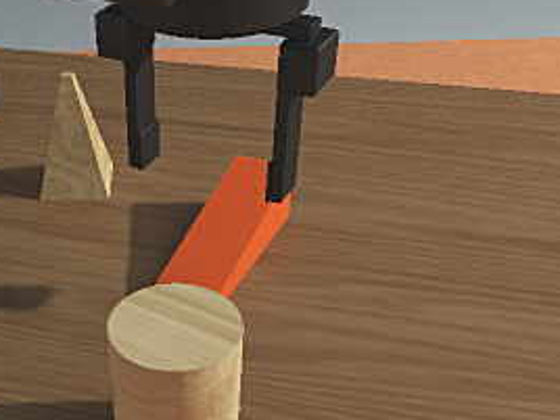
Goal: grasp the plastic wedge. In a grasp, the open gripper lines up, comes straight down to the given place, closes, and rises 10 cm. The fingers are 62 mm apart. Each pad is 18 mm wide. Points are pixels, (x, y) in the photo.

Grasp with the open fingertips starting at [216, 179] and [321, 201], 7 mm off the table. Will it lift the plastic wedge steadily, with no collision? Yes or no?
No
